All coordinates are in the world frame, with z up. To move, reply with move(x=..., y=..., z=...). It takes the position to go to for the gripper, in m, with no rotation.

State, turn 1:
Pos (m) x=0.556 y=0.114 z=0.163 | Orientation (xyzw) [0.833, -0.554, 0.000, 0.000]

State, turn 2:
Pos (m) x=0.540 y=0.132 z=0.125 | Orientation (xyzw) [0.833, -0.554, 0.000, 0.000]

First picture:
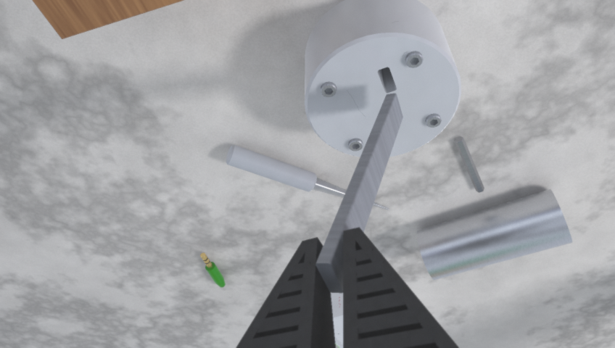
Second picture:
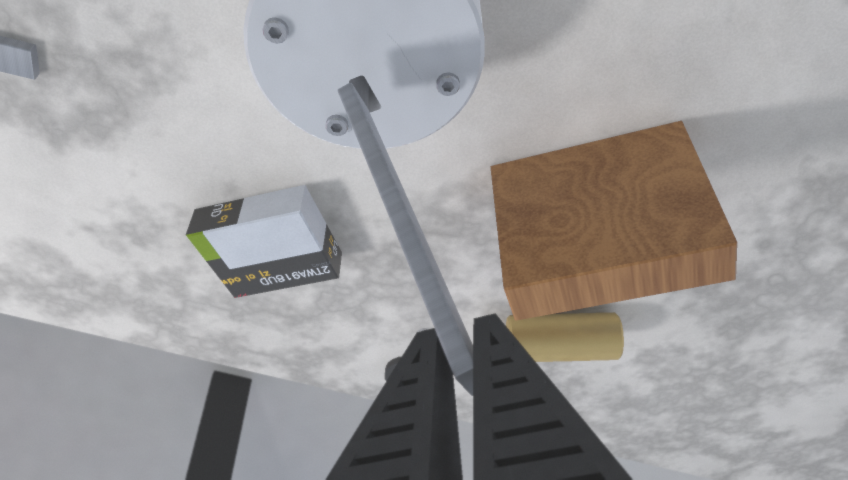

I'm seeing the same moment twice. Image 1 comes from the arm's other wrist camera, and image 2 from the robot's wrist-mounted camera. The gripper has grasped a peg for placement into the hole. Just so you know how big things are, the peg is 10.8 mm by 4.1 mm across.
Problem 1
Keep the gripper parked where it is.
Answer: move(x=0.540, y=0.132, z=0.125)

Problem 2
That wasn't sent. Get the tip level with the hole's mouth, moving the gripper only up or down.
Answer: move(x=0.540, y=0.132, z=0.115)

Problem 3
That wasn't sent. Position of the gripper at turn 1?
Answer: x=0.556 y=0.114 z=0.163
